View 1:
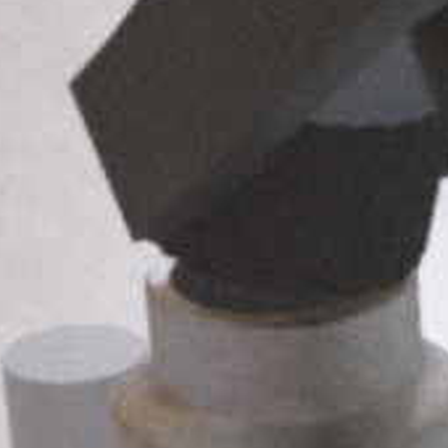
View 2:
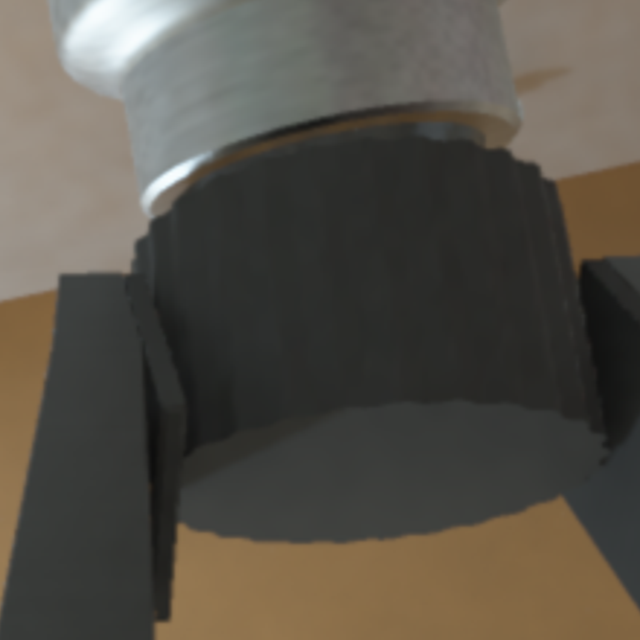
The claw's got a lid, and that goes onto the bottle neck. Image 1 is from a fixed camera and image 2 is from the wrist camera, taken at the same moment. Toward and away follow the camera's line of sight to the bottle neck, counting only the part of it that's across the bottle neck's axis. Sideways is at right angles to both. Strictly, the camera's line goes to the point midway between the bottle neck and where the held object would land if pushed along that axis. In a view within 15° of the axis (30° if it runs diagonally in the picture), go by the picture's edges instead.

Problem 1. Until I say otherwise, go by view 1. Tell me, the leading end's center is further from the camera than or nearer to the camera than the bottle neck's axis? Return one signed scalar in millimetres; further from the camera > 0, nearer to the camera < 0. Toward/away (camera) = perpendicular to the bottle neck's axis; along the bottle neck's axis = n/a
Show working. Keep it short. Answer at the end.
View 1: leading end at [276, 220], bottle neck at [281, 269]
View 2: leading end at [337, 245], bottle neck at [325, 177]
Let g be the gap along the axis, d the offset away from view 1's camera, and s the offset to the right in view 1
s ≈ -0.2 mm
In view 1 it looks 6.8 mm out along the axis: 0.92 g + 0.39 d = 6.8
In view 2 it looks -0.1 mm across the axis (right is positive): -0.8 d - 0.6 s = -0.1
Solving: g = 7.3 mm, d = 0.3 mm
Answer: 0.3
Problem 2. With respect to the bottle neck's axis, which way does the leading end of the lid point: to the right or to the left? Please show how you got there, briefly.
Leading end at [276, 220]
10 mm back along its center line: [288, 156]
If it were straight, that would be at [271, 152]
The difference has a component of 16.5 px to the right
At about 7.4 px/mm, that's 16.5 / 7.4 = 2.2 mm
Its tail end leans asin(2.2 / 10) = 13° that way, so its leading end points to the left
Answer: left
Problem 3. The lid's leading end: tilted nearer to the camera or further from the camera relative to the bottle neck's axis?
further
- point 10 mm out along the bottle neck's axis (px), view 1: [276, 202]
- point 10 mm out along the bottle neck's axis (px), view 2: [342, 269]
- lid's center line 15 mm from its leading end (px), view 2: [354, 378]
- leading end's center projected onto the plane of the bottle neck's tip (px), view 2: [324, 178]
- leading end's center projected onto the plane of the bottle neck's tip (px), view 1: [280, 268]
